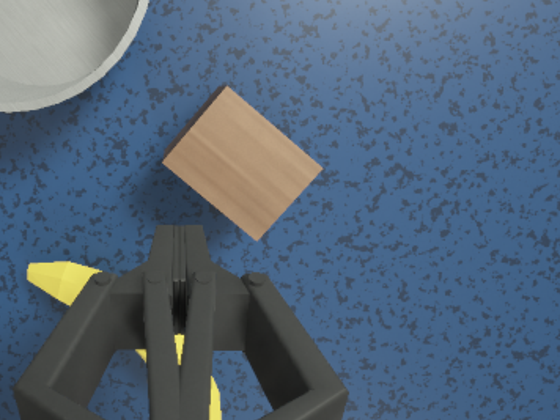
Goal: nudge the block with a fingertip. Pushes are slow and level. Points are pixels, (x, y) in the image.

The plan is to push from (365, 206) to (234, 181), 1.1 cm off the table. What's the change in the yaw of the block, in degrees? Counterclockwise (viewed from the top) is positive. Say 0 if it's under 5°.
-34
